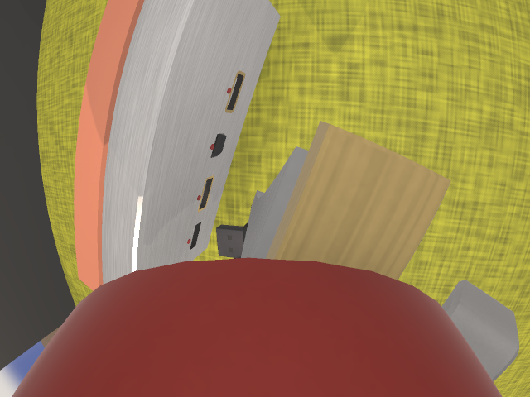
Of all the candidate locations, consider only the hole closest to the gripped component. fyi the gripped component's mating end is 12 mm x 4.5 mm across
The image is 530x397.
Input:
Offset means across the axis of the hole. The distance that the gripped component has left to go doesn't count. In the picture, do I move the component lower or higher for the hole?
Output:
Move it lower in the picture.
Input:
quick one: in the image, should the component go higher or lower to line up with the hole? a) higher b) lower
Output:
b
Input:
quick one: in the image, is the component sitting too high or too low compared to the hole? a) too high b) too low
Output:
a
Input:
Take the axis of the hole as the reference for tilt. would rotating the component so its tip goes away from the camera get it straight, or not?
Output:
no
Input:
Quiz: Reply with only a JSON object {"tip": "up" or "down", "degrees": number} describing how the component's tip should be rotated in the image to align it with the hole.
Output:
{"tip": "up", "degrees": 18}
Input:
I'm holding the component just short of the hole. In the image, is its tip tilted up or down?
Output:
Down
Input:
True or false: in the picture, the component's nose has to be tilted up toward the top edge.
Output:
True
